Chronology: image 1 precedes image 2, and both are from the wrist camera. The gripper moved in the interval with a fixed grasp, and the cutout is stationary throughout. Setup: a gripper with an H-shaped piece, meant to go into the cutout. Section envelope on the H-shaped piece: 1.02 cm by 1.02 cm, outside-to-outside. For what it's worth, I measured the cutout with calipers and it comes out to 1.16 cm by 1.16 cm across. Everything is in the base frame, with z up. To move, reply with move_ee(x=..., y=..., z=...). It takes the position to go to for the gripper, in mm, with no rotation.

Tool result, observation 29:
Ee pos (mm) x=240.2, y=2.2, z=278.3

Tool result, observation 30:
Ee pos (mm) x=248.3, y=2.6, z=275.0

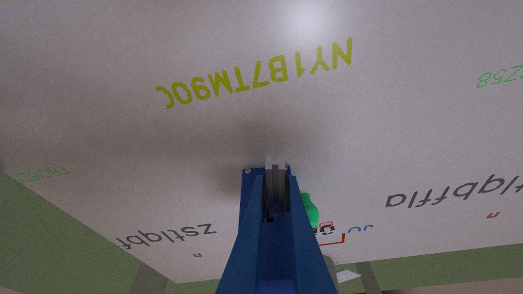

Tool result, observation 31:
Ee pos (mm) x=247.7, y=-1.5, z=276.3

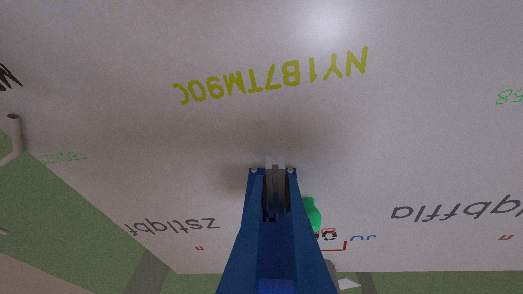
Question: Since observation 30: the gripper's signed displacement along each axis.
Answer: x=-0.6, y=-4.1, z=1.3
